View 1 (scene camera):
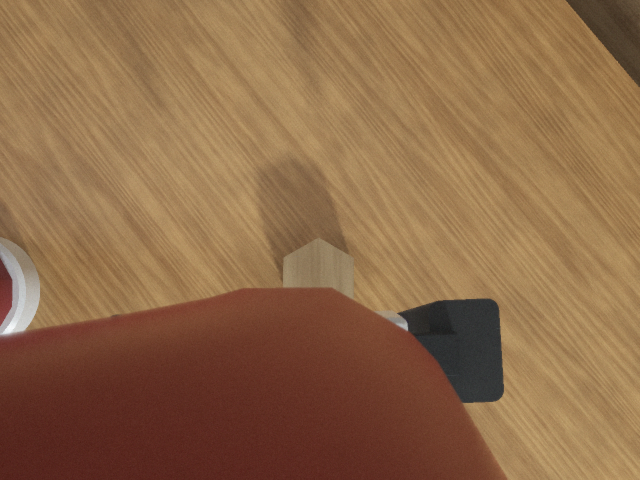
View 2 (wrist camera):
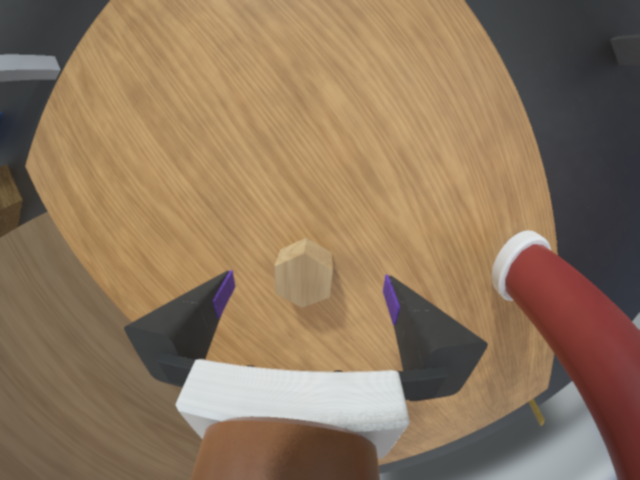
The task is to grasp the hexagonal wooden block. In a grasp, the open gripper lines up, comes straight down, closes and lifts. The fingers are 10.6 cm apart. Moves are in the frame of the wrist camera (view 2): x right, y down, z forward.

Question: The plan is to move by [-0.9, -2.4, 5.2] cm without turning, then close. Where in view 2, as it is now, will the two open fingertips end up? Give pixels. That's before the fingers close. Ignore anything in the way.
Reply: [243, 244] and [360, 247]

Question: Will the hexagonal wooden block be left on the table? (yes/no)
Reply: yes
